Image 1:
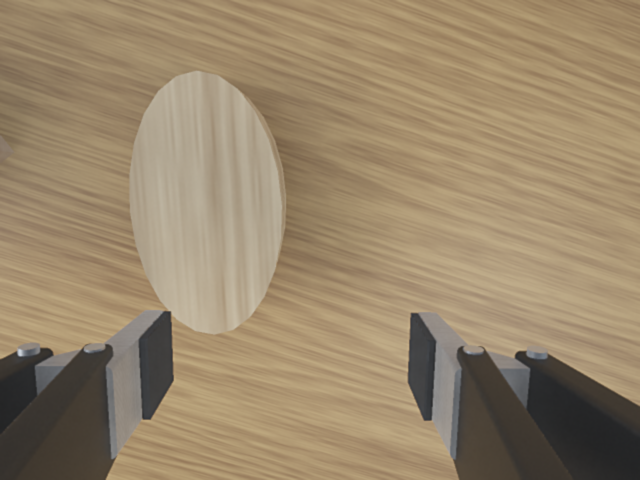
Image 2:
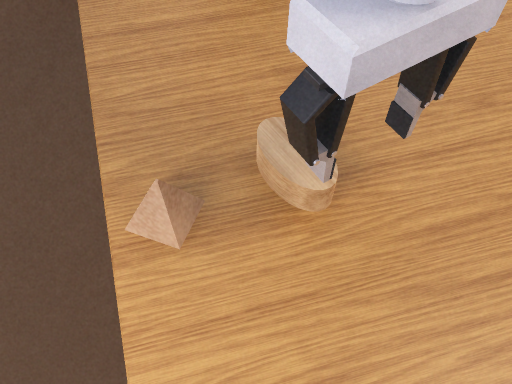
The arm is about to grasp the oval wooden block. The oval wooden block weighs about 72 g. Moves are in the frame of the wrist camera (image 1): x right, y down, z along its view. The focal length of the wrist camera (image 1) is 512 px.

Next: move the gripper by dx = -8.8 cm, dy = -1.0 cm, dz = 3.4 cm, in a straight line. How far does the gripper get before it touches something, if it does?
About 6.5 cm
